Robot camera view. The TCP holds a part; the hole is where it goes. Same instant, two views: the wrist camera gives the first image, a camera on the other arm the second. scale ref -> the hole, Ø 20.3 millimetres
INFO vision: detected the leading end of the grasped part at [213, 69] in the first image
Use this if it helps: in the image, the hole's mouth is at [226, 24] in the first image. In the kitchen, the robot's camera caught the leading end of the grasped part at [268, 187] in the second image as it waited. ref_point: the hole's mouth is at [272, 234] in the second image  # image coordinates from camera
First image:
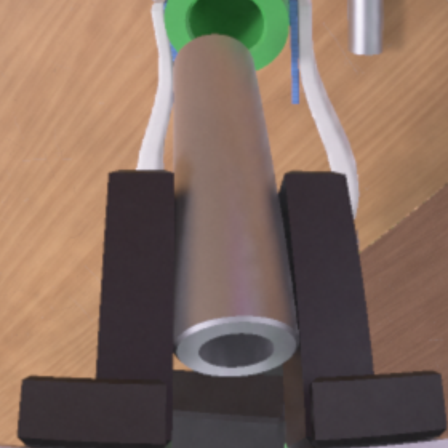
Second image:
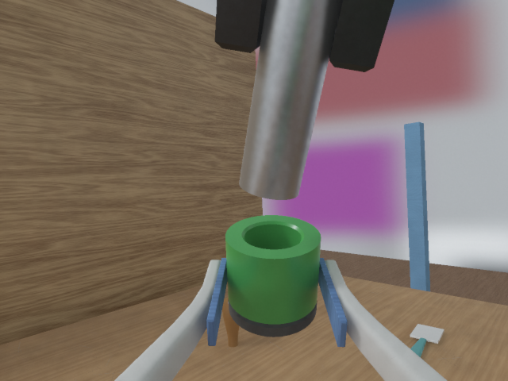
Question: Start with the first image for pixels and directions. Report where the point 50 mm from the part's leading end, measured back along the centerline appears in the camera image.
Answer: [228, 228]
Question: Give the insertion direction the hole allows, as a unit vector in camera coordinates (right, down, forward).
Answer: [0.20, -0.74, 0.64]
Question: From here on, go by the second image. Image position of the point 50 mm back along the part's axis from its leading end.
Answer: [300, 20]
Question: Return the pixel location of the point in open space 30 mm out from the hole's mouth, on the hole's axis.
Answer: [273, 150]
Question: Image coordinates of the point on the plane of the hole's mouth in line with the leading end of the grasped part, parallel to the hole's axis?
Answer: [268, 236]
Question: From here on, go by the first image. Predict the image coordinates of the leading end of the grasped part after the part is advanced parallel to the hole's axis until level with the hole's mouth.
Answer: [221, 31]
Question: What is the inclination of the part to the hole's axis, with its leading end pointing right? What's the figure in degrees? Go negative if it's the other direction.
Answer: -10
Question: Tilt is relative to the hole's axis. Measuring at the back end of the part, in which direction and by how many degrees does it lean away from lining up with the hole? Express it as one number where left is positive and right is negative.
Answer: -10°
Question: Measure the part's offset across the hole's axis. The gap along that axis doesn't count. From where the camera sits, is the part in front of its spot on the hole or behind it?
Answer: behind
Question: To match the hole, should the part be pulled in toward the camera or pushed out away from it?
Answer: Pulled in
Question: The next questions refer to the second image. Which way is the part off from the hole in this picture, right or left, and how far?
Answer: Left, 1.4 mm
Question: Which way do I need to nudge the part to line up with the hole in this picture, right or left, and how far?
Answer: Right, 1.4 mm
